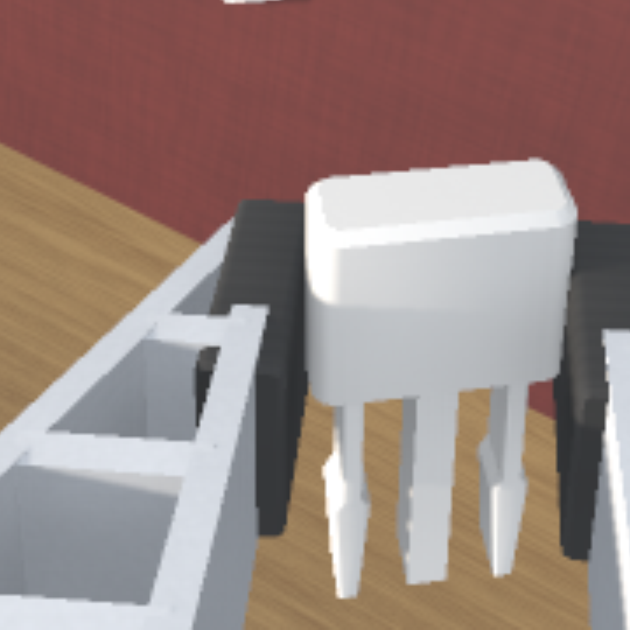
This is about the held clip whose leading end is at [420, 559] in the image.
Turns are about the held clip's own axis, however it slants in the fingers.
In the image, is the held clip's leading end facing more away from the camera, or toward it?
Away
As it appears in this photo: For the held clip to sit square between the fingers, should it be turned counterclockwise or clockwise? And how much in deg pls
Clockwise, 14 degrees
